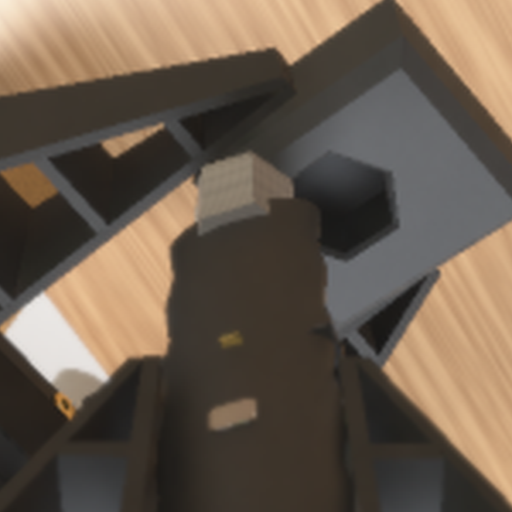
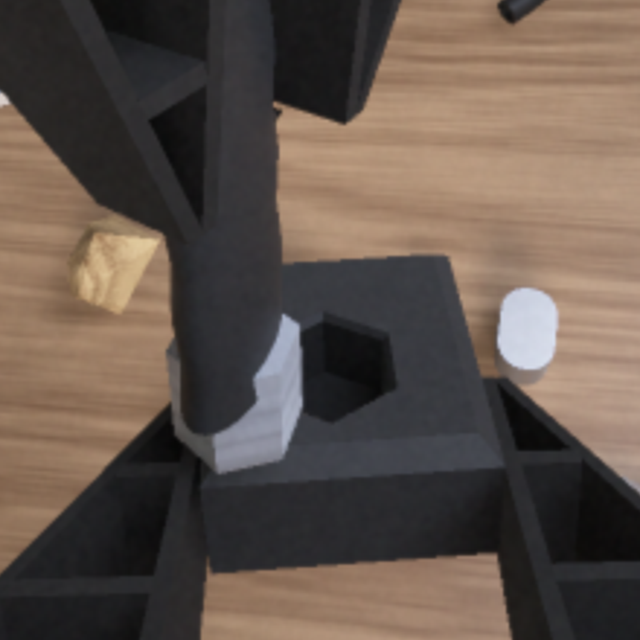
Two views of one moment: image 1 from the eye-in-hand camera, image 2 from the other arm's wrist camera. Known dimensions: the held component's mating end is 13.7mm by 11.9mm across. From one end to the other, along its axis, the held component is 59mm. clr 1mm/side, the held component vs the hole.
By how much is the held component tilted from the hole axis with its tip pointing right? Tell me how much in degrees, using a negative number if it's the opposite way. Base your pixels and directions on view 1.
-1

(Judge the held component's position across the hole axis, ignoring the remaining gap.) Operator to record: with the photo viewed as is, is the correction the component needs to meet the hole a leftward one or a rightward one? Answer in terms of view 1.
Rightward

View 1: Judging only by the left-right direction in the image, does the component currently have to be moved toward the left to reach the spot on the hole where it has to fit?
No

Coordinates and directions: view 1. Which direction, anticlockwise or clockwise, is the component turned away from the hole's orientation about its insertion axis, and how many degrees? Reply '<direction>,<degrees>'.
clockwise,18

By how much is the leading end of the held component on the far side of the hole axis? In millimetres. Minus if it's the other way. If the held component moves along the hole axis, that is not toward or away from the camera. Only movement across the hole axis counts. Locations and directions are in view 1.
-3.2

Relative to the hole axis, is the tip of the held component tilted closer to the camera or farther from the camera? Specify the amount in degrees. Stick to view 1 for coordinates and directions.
1° closer
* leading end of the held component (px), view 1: (242, 193)
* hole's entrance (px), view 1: (338, 207)
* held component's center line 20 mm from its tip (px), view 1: (245, 289)
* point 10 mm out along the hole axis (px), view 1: (344, 252)
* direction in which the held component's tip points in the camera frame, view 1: [0.02, -0.41, 0.91]
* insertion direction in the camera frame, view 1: [0.03, -0.39, 0.92]
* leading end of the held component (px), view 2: (239, 425)
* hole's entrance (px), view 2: (326, 363)
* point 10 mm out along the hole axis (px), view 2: (323, 295)
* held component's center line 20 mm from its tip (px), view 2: (229, 276)
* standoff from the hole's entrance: 0.3 mm
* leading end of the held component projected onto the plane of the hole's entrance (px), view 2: (239, 426)
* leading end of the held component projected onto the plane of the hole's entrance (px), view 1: (242, 192)
